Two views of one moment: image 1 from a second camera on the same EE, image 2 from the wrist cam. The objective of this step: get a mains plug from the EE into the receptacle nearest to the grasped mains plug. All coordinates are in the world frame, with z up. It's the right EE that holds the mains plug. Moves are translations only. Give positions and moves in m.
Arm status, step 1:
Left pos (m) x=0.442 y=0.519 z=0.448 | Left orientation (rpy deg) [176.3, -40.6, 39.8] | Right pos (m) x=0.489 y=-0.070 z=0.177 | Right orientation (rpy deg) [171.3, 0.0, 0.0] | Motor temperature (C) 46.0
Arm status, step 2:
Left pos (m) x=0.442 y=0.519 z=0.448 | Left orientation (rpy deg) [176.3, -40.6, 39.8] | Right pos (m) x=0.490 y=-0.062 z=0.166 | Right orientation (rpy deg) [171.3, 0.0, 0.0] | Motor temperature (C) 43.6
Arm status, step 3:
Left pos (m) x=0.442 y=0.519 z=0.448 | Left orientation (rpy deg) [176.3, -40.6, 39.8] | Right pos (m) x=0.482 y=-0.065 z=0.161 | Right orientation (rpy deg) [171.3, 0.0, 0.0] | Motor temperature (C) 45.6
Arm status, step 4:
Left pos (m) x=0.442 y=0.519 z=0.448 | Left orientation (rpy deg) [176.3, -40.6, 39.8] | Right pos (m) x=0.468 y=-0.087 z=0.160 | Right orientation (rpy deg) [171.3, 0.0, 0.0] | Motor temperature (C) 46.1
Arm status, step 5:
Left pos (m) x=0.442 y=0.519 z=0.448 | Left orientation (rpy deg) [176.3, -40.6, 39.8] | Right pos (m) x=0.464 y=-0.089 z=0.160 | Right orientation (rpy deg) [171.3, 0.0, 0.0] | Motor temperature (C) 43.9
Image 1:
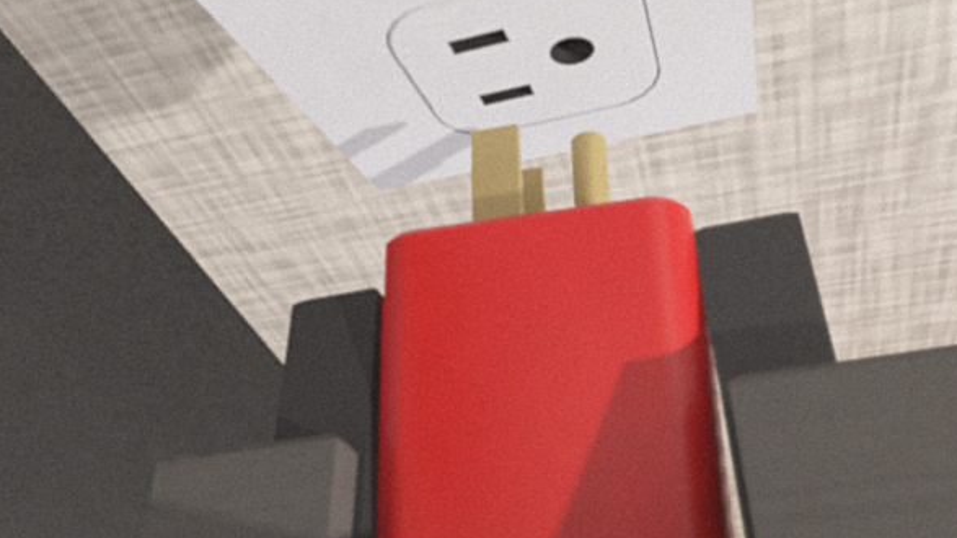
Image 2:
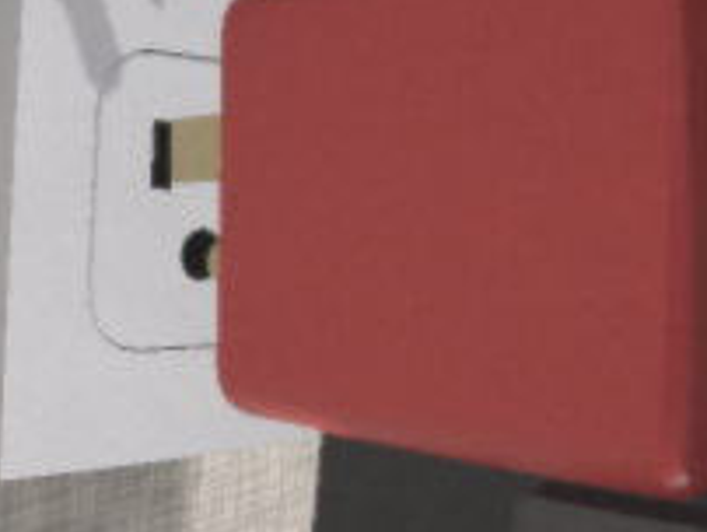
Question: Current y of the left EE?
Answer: 0.519 m

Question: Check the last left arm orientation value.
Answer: [176.3, -40.6, 39.8]

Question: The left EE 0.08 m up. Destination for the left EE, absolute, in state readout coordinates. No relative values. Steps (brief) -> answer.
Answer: Now at x=0.442 y=0.519 z=0.448
Move by x=0.000 y=0.000 z=0.080
x: 0.442 + 0.000 = 0.442
y: 0.519 + 0.000 = 0.519
z: 0.448 + 0.080 = 0.528
Answer: x=0.442 y=0.519 z=0.528
